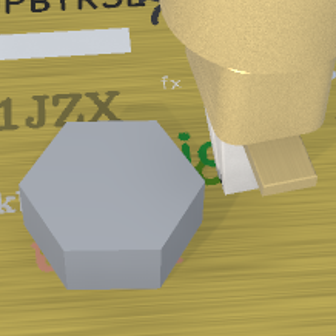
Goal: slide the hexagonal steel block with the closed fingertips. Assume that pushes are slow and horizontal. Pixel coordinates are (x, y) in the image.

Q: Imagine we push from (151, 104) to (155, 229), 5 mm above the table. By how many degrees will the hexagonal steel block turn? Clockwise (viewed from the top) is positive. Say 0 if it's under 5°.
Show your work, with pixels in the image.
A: In the image, it goes mostly down.
The center of mass is at (112, 203). Projected to the push's height, it's at (112, 215).
The push's line passes right of the center of mass.
Pushing down, right of the center of mass, turns it clockwise.
Answer: 32
